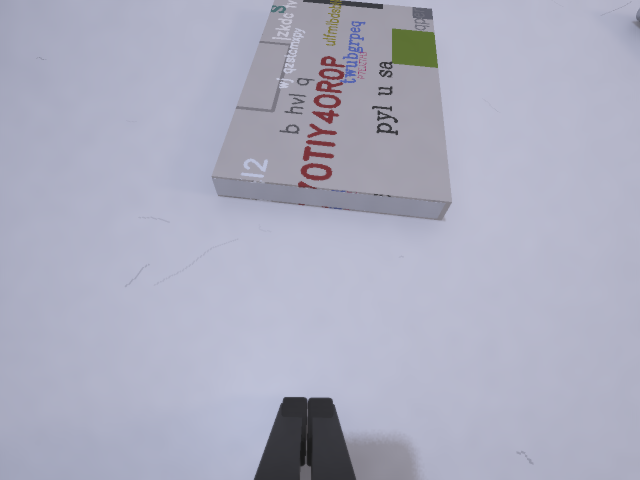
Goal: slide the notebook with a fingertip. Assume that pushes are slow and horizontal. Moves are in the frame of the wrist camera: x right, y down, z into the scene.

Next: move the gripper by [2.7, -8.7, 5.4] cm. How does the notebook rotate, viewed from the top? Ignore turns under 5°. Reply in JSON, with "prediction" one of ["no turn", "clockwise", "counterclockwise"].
{"prediction": "counterclockwise"}

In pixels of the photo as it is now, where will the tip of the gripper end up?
[375, 147]

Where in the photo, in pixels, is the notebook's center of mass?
[343, 86]

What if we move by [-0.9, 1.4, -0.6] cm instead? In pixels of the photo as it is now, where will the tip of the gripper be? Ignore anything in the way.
[274, 472]

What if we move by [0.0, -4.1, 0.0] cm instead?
[307, 260]

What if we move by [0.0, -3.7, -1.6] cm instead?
[305, 282]

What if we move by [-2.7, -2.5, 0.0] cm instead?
[209, 316]
